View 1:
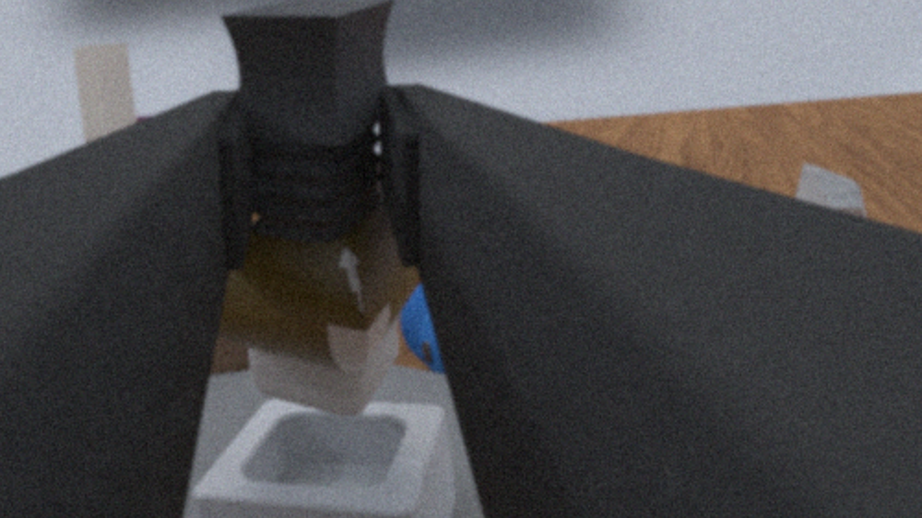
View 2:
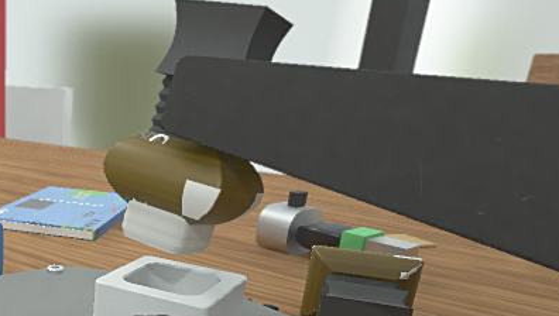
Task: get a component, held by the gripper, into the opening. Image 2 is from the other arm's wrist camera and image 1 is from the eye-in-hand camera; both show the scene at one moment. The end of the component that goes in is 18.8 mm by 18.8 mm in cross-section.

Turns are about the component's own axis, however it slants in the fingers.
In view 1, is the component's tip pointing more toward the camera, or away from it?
Away
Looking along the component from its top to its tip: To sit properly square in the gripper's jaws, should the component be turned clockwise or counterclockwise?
Counterclockwise
